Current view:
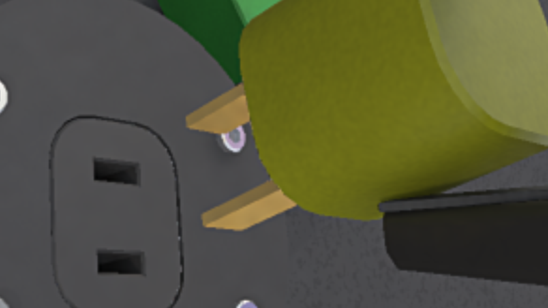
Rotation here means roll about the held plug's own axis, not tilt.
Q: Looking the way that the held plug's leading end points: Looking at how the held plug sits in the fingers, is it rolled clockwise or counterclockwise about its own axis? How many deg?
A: 12° clockwise
